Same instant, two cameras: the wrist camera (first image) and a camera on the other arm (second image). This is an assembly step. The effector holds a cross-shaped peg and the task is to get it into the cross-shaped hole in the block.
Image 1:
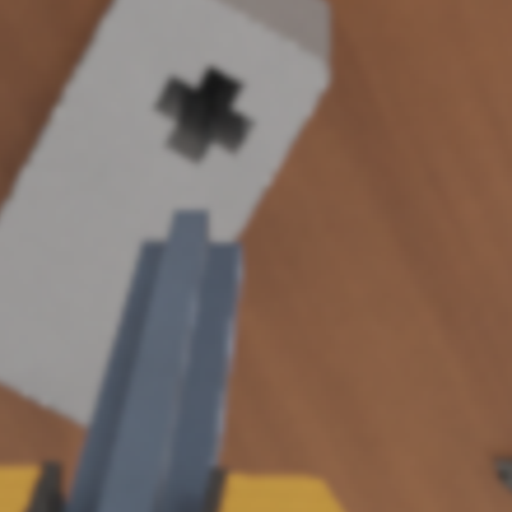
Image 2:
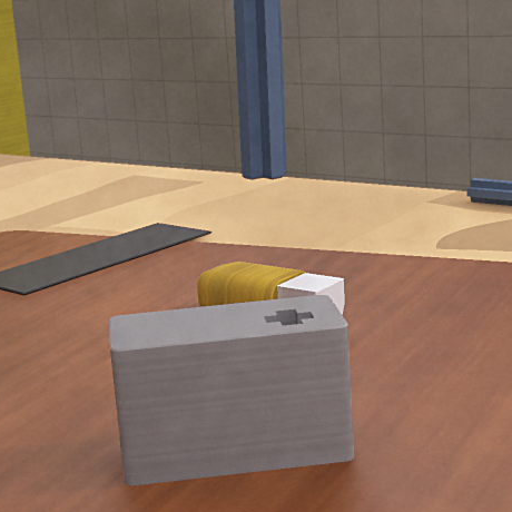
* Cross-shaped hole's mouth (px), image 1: x=204, y=115
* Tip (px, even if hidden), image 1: x=192, y=256
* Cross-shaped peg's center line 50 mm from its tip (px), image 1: x=155, y=436
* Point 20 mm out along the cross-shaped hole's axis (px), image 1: x=192, y=160
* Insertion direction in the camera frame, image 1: [0.03, -0.41, 0.91]
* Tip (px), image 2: x=264, y=176
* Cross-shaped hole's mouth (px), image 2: x=288, y=317
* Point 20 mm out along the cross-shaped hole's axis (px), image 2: x=284, y=240
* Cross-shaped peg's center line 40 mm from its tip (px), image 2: x=257, y=6
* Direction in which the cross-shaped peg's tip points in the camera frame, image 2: [0.05, 0.96, 0.27]
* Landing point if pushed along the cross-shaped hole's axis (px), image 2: x=274, y=323
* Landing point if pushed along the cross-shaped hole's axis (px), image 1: x=214, y=159
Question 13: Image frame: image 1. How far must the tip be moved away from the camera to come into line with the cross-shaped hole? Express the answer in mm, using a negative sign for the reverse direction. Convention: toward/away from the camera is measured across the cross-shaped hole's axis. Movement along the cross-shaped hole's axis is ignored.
-5
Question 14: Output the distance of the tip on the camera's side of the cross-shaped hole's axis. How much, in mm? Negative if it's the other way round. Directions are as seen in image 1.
-5
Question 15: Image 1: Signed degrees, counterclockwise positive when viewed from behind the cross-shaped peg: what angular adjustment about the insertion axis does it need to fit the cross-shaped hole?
-29
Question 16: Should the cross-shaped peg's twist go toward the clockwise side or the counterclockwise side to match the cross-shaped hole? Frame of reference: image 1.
clockwise
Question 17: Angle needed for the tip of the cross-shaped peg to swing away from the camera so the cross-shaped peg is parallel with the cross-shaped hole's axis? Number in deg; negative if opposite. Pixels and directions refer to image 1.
-1
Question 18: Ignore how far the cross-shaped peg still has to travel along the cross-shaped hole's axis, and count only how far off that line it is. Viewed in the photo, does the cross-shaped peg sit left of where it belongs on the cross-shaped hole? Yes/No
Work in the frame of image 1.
No
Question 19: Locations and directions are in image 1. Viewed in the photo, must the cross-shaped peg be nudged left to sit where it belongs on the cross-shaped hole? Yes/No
Yes
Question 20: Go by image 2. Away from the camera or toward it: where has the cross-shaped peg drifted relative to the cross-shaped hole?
Toward it
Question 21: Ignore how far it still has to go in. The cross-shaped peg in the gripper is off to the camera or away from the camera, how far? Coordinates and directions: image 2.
To the camera, 4 mm.
